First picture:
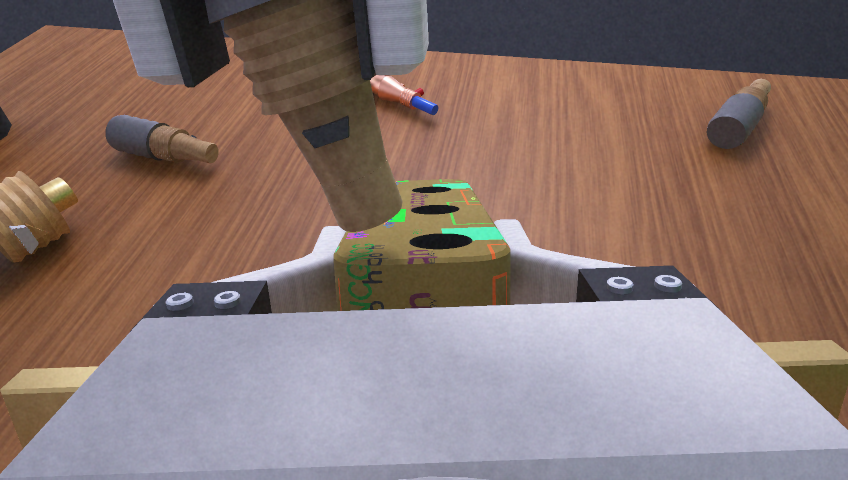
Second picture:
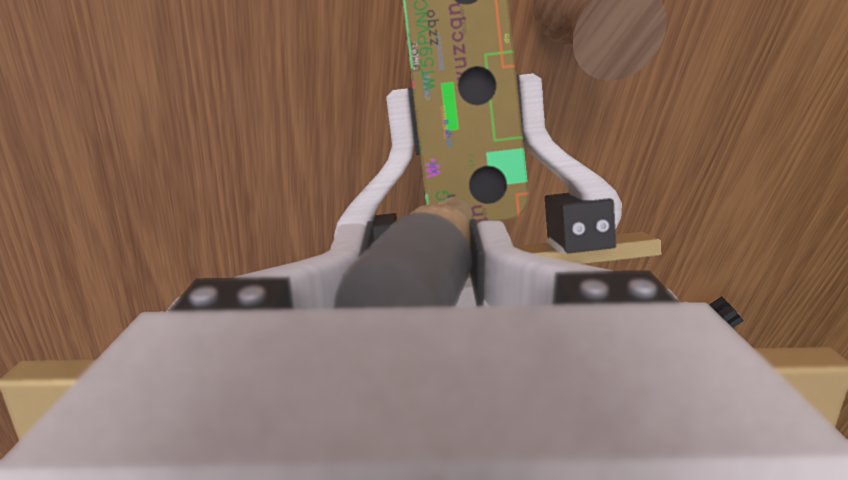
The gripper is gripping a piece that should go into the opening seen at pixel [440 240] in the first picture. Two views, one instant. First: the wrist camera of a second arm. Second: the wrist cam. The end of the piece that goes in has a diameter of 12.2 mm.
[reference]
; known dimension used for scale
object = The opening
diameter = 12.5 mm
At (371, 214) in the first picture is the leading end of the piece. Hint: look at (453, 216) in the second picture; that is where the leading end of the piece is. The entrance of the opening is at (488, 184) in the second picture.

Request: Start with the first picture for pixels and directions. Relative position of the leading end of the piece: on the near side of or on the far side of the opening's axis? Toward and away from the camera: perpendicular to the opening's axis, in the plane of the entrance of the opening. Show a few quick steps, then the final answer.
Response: Leading end at (371, 214), opening at (440, 240)
Gap along the axis ≈ 7.5 mm
Pushed straight in, it lands at (373, 255)
Its miss has a component of 11.4 px to the near side
Scale that way ≈ 1.38 px/mm
Offset = 11.4 / 1.38 = 8.3 mm
=> Near side

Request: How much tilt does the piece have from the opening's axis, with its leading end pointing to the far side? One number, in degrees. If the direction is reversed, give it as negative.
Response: 13

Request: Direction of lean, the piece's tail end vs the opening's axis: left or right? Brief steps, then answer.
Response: Leading end at (371, 214)
30 mm back along its center line: (304, 47)
If it were straight, that would be at (360, 37)
The difference has a component of 52.1 px left
At about 6.25 px/mm, that's 52.1 / 6.25 = 8.3 mm
Its tail end leans asin(8.3 / 30) = 16° that way, so its leading end points right
=> Left

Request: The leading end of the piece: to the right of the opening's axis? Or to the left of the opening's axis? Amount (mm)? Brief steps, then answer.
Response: Leading end at (371, 214), opening at (440, 240)
Gap along the axis ≈ 7.5 mm
Pushed straight in, it lands at (373, 255)
Its miss has a component of 67.6 px left
Scale that way ≈ 5.27 px/mm
Offset = 67.6 / 5.27 = 12.8 mm
=> Left, 12.8 mm
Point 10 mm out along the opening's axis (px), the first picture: (439, 190)
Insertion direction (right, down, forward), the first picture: [0.04, 0.97, 0.23]
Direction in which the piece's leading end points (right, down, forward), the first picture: [0.31, 0.85, 0.43]
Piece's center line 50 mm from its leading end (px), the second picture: (412, 276)
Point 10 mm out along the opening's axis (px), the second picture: (492, 183)
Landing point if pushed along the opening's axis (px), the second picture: (452, 215)

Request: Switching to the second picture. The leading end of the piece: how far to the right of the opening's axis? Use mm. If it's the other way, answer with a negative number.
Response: -11.5

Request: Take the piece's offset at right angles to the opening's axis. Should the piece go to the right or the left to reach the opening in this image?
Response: The right

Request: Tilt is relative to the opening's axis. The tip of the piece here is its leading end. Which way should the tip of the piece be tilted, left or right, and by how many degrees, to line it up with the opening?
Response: Left, 14 degrees
